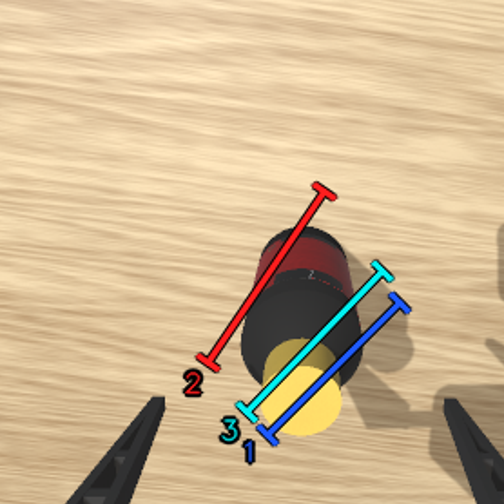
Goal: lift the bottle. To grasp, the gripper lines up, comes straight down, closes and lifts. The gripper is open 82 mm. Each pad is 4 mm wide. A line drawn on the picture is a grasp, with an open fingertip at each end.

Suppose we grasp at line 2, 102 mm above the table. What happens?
The fingers miss it, and close on air.
